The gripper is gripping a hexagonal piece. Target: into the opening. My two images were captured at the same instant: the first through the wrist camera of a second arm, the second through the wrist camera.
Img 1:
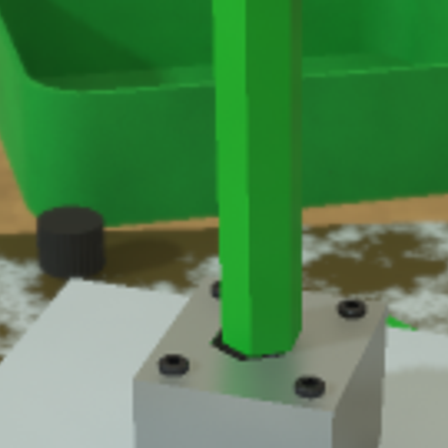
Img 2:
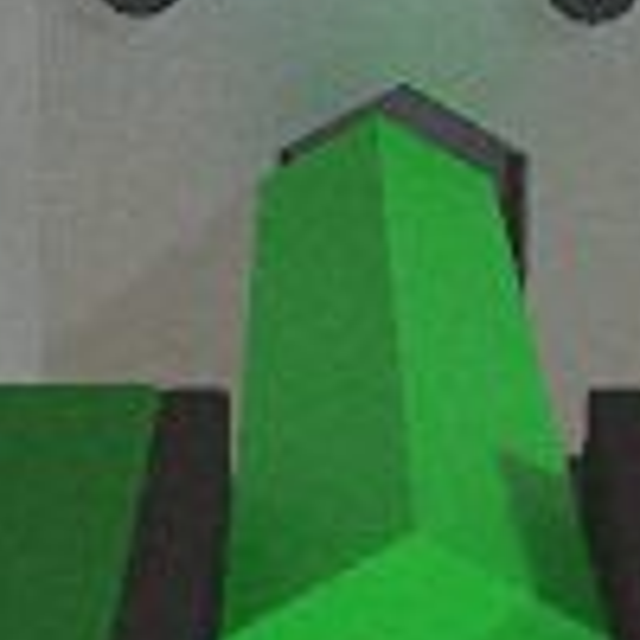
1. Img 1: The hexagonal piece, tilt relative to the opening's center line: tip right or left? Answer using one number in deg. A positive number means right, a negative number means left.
+1
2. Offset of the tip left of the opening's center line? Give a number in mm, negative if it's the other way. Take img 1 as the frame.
-2
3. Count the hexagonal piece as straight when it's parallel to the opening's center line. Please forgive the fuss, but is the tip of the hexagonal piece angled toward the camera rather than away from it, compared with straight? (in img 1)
No
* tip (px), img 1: (261, 336)
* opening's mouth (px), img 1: (252, 339)
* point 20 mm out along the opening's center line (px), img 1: (254, 235)
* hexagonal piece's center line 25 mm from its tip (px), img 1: (260, 206)
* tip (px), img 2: (376, 245)
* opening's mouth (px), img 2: (401, 226)
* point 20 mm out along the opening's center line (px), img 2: (403, 310)
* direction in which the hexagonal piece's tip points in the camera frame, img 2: [-0.02, -0.23, 0.97]
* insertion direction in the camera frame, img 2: [0.00, -0.26, 0.97]
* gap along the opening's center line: 0 mm
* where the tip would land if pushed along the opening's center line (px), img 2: (376, 244)
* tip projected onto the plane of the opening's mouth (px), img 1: (261, 338)
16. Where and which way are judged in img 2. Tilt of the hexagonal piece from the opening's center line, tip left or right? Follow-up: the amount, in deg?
1° left
